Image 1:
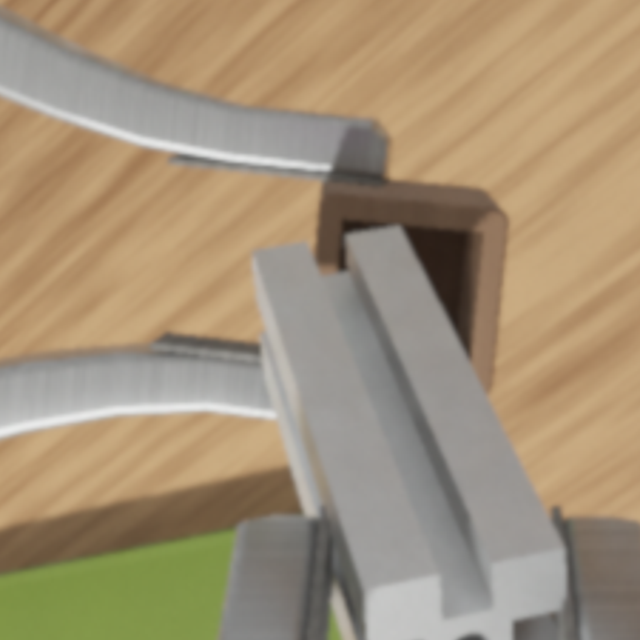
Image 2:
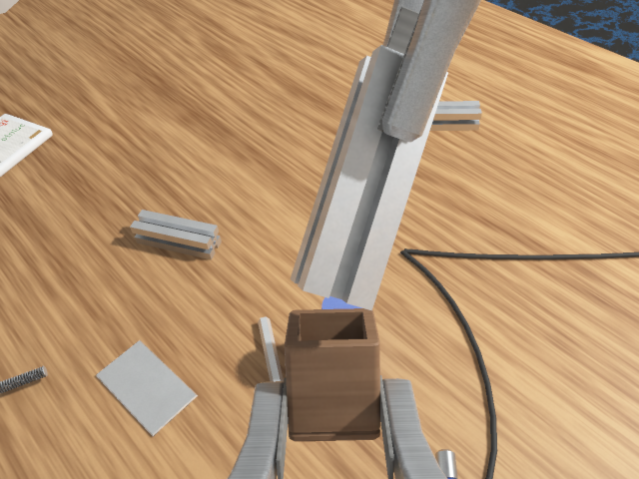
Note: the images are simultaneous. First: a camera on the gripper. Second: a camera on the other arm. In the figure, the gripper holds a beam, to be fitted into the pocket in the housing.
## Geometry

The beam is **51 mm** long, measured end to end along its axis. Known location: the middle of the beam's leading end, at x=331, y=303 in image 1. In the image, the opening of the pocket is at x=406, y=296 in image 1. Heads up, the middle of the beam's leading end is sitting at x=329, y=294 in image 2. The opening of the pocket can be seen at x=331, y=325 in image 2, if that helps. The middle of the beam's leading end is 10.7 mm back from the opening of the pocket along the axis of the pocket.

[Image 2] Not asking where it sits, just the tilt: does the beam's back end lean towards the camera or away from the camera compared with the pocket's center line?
Away

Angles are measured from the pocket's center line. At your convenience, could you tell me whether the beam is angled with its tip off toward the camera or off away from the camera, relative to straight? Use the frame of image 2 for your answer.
Toward

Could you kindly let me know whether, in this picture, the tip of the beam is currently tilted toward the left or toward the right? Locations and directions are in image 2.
The tip is tilted toward the left.

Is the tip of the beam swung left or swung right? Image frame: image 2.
It's swung left.

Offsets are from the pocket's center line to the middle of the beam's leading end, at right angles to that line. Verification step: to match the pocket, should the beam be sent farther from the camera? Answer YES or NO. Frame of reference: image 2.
YES

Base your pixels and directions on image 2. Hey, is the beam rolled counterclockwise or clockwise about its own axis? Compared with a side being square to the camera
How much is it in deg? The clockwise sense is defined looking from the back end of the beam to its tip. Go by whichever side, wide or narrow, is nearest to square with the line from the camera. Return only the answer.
16° counterclockwise

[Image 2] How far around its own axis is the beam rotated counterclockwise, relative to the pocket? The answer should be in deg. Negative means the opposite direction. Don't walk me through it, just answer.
12
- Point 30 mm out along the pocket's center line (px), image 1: x=419, y=352
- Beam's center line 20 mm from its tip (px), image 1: x=375, y=414
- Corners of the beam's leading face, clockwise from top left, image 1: x=251, y=250, x=399, y=225, x=407, y=353, x=264, y=379
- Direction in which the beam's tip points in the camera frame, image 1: [-0.24, -0.38, 0.90]
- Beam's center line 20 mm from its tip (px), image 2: x=357, y=204
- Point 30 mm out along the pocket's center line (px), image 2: x=328, y=197
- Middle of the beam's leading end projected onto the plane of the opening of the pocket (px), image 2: x=330, y=340
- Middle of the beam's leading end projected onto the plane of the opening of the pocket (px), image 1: x=332, y=286

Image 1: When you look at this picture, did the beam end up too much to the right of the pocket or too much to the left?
left

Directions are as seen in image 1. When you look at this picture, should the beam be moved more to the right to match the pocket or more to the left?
right

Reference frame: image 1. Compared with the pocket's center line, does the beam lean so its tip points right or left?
Left

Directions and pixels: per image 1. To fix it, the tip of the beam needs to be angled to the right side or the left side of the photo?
It needs to be angled to the right side.
